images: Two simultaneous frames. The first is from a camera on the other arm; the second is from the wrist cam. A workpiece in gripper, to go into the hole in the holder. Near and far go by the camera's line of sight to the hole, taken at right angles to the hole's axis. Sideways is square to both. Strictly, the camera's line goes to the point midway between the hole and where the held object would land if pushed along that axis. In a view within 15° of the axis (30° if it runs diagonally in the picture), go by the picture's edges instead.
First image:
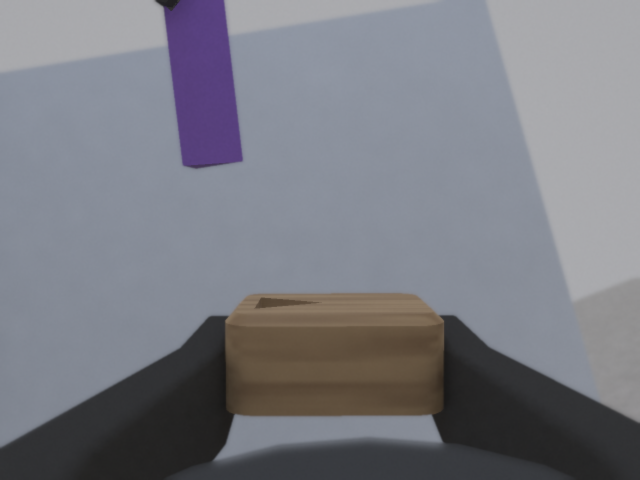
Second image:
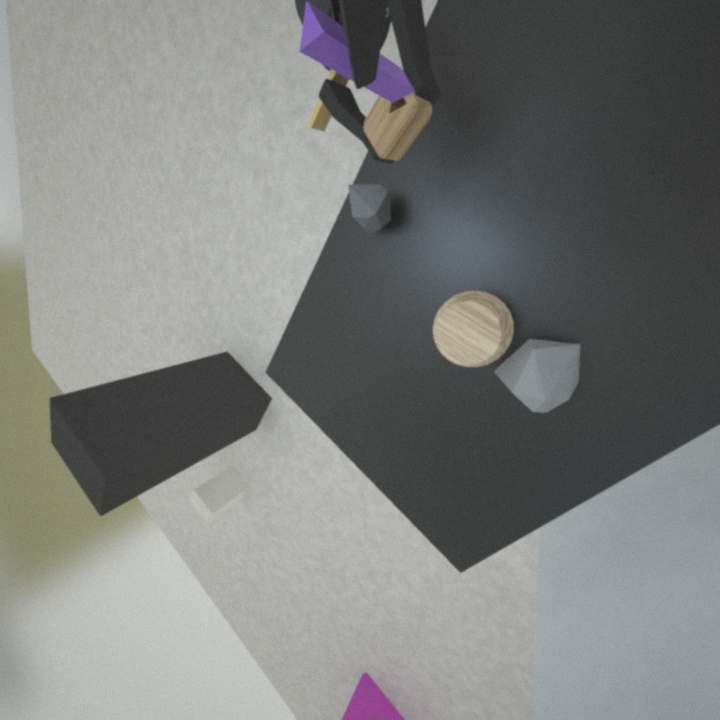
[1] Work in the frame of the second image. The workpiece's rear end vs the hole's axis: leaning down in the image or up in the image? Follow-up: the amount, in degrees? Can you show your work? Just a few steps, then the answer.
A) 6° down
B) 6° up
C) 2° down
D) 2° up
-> Leading end at (402, 88)
50 mm back along its center line: (327, 39)
If it were straight, that would be at (320, 56)
The difference has a component of 18.6 px up in the image
At about 3.76 px/mm, that's 18.6 / 3.76 = 4.9 mm
Its rear end leans asin(4.9 / 50) = 6° that way, so its leading end points down in the image
Answer: B

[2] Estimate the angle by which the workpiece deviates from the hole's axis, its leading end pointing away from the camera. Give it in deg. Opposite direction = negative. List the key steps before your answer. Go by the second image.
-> If it were straight, the workpiece would be seen about 40° from end-on
It's seen about 38° from end-on
Its rear end leans 40 - 38 = 2° toward the camera, so its leading end points away from the camera
Answer: +2

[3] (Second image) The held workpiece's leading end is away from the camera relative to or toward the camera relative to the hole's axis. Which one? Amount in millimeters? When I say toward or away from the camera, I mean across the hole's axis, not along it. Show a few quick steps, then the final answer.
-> The second image: leading end at (402, 88), hole at (397, 100)
The first image: leading end at (207, 165), hole at (279, 302)
Let g be the gap along the axis, d the offset away from the second image's camera, and s the offset downward in the second image
s ≈ -5.6 mm
In the second image it looks -1.2 mm out along the axis: 0.65 g + 0.76 d + 0.01 s = -1.2
In the first image it looks 28.2 mm out along the axis: 0.99 g - 0.14 d + 0.06 s = 28.2
Solving: g = 25.5 mm, d = -23.3 mm
Answer: Toward, 23.3 mm
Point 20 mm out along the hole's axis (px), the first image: (279, 190)
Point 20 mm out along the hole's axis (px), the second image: (373, 93)
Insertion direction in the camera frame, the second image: [0.70, -0.32, 0.64]
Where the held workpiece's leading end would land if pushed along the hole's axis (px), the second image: (432, 99)
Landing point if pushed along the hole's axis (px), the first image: (208, 289)
